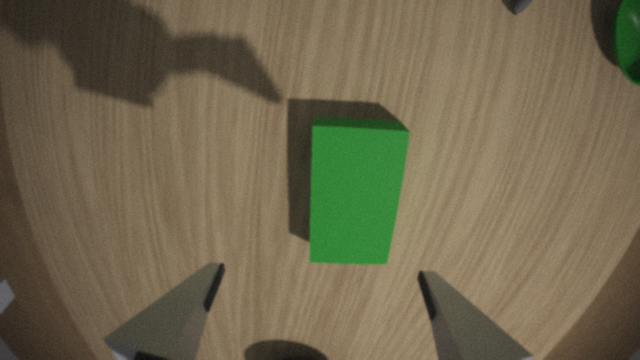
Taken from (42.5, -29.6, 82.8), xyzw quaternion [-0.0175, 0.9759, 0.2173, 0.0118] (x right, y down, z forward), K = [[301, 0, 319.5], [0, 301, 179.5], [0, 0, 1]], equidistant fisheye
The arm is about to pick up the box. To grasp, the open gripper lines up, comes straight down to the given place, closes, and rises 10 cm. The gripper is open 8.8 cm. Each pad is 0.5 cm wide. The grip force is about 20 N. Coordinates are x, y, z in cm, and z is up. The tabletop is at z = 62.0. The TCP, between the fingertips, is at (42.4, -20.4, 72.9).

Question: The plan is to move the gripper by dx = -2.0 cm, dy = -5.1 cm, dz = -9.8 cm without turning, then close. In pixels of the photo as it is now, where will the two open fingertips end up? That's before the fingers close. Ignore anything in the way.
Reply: (291, 109) and (421, 116)

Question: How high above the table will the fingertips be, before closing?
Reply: 1.1 cm

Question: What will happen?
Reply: The fingers miss it, and close on air.
